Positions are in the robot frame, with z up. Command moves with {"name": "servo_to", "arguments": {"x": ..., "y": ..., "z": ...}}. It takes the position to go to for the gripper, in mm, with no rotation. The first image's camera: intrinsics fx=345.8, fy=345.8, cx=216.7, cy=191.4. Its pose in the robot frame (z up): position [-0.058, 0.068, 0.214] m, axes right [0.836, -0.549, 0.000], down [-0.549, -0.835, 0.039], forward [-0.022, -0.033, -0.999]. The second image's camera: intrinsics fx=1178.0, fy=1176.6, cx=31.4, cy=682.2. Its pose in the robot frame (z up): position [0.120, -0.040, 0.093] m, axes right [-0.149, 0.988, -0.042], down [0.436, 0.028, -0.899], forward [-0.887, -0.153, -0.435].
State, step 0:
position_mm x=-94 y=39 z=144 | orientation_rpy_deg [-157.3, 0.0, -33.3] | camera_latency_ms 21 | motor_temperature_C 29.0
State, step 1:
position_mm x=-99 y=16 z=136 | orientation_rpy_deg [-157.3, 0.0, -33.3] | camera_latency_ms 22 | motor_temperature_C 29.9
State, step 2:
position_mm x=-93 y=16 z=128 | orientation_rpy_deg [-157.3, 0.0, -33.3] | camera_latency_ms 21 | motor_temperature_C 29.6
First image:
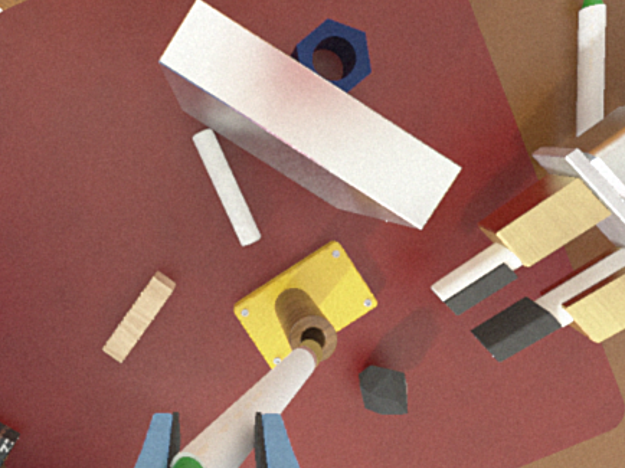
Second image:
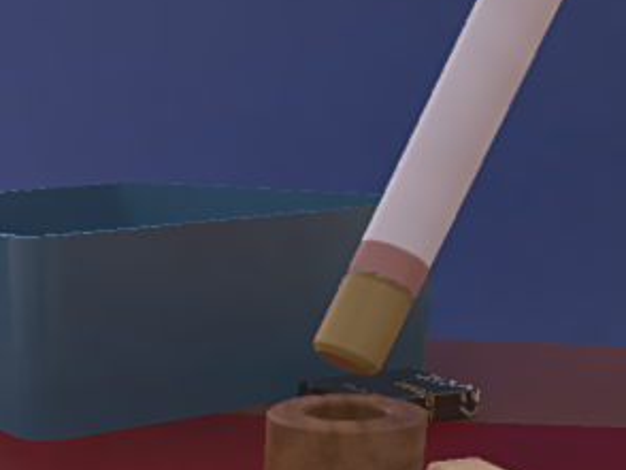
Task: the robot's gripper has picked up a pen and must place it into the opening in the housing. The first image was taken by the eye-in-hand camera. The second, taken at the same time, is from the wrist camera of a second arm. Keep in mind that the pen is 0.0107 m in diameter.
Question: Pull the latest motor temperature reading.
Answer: 29.6 C

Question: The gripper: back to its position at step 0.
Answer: {"name": "servo_to", "arguments": {"x": -94, "y": 39, "z": 144}}
